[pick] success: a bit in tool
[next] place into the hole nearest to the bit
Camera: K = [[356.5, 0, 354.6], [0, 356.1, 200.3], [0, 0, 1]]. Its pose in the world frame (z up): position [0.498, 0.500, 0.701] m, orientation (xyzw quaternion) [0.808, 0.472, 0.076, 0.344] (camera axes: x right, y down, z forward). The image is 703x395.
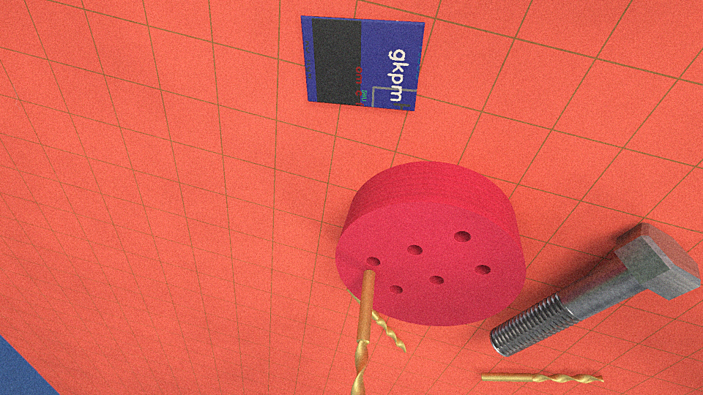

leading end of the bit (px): (369, 272)
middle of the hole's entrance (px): (373, 262)
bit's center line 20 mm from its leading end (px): (365, 314)
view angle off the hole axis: 50°
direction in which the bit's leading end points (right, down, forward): [0.11, -0.73, 0.68]
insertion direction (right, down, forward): [0.20, -0.63, 0.75]
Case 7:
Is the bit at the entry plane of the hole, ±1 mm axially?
yes
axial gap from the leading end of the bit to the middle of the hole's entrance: 0.5 mm
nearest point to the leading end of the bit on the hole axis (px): (372, 262)
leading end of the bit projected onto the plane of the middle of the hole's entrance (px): (369, 271)
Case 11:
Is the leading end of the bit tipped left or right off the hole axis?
left
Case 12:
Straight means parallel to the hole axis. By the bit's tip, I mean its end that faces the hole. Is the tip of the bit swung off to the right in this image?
No.
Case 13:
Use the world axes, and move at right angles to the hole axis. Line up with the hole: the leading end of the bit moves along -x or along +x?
-x
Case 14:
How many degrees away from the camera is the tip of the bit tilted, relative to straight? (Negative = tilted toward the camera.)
-7°
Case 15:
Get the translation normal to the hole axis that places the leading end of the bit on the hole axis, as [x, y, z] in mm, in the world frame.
[-4.7, 4.8, 0.0]
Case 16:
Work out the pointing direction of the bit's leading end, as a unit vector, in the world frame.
[-0.16, -0.01, -0.99]
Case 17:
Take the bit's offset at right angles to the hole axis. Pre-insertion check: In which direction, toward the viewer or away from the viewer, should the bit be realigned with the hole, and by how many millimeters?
Toward the viewer, 6.7 mm
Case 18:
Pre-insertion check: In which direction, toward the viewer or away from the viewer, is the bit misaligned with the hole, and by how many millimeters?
Away from the viewer, 6.7 mm
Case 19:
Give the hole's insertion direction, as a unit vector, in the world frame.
[0.00, 0.00, -1.00]
